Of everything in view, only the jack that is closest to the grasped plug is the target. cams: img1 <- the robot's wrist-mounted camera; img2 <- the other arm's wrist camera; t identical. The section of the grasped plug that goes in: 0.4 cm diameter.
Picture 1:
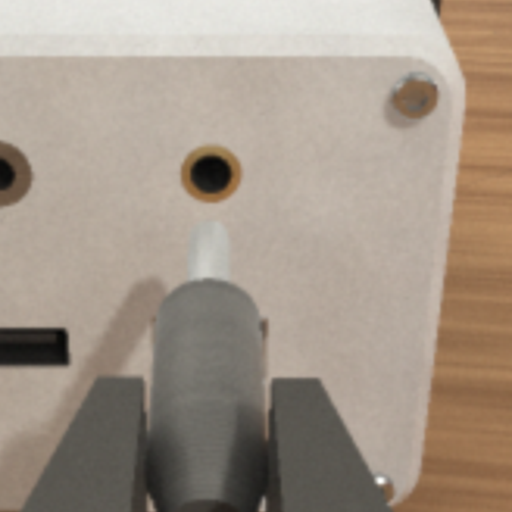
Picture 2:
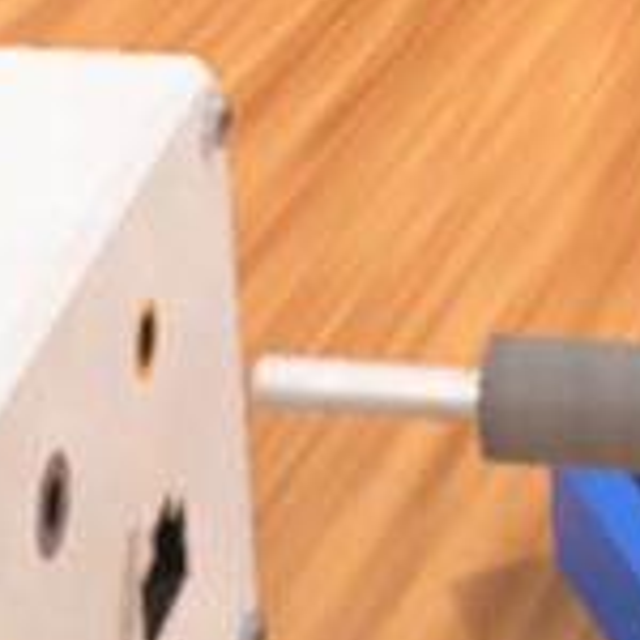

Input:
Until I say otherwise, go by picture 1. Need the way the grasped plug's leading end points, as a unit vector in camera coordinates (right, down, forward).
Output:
[0.03, -0.59, 0.81]

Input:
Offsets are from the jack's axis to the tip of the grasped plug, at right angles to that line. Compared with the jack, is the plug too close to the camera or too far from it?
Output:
Too far

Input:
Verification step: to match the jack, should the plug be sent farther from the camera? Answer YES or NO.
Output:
NO

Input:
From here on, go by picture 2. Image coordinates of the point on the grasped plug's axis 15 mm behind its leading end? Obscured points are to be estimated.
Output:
(450, 394)

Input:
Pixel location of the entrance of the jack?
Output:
(146, 338)

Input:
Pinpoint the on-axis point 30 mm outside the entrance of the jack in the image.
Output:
(533, 364)

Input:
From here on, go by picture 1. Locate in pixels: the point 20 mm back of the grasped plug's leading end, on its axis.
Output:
(207, 337)

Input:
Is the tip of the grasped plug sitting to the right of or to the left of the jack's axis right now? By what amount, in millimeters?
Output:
0.2 mm left

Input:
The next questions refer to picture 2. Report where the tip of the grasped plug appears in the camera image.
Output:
(256, 381)

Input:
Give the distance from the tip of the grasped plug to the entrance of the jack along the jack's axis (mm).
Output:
8.6

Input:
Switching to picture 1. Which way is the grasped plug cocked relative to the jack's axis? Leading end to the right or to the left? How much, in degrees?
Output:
0°

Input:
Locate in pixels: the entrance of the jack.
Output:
(211, 174)

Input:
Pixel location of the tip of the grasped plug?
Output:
(208, 235)

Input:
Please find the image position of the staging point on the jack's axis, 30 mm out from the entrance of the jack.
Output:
(210, 316)

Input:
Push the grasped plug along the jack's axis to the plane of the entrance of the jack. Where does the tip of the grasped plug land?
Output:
(208, 199)

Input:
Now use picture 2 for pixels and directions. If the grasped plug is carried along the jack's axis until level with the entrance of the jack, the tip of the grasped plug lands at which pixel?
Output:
(147, 373)

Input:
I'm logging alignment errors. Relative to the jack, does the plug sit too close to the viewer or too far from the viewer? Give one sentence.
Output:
It sits too far from the viewer.
